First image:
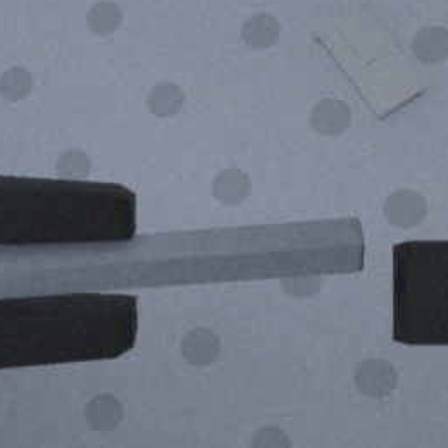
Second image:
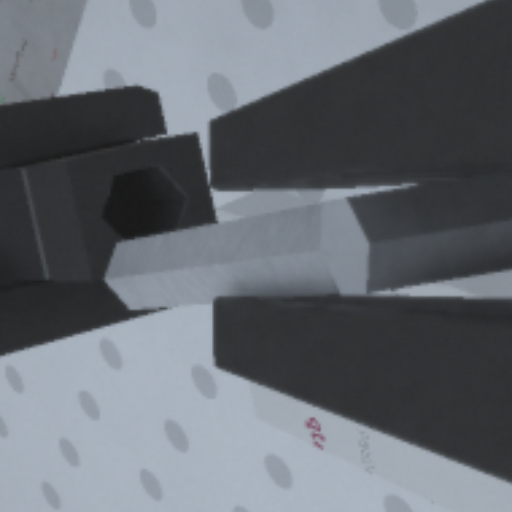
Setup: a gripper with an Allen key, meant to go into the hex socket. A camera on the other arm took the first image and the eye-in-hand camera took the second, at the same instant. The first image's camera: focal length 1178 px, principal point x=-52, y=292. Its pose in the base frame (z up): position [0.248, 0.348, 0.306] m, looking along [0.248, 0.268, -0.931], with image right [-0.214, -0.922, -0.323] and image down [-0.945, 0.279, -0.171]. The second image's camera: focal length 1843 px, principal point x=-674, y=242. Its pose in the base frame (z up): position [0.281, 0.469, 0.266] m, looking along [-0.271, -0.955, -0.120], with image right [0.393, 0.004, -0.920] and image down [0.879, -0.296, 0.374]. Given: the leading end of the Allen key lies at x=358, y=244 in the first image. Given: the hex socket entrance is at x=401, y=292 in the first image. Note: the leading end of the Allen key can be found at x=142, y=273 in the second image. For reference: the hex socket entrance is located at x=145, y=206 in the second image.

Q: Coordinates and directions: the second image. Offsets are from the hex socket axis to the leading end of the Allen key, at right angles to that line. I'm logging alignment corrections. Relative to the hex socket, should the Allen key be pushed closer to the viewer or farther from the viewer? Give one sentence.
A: It should be pushed farther from the viewer.
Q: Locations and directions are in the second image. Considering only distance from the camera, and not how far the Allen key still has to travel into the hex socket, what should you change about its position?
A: Move it farther from the camera
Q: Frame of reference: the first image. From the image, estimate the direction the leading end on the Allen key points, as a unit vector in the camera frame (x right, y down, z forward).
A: [0.99, -0.07, -0.12]
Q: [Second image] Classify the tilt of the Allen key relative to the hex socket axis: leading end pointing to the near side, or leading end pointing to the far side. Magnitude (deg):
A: 7° to the far side
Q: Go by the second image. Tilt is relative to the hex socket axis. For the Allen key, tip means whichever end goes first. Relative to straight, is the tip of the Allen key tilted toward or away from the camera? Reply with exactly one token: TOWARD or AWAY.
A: AWAY
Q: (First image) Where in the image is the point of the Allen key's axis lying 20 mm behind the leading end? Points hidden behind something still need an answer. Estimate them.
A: x=134, y=261
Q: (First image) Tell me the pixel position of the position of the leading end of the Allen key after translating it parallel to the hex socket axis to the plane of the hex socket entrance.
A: x=406, y=243
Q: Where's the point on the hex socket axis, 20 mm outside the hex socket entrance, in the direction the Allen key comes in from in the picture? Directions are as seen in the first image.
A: x=179, y=292
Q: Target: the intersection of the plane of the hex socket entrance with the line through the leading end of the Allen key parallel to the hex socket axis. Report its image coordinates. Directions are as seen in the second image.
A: x=117, y=273
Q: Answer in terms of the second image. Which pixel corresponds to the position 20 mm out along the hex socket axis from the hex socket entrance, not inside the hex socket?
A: x=288, y=196
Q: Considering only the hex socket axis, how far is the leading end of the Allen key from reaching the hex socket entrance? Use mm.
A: 4.0 mm
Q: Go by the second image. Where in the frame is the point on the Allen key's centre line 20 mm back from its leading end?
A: x=250, y=258
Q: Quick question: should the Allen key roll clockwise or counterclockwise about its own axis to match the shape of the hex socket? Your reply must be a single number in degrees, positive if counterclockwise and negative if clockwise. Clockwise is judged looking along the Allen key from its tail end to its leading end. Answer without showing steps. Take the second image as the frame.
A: 3
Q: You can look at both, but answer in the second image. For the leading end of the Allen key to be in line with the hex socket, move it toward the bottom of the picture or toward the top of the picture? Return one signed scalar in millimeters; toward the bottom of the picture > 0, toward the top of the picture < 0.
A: -4.9
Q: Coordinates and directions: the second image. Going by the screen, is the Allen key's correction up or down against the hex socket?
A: The correction is up on the screen.
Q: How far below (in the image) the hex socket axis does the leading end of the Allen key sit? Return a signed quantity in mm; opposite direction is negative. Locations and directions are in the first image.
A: -4.4
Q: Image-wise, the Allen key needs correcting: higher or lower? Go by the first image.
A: Lower
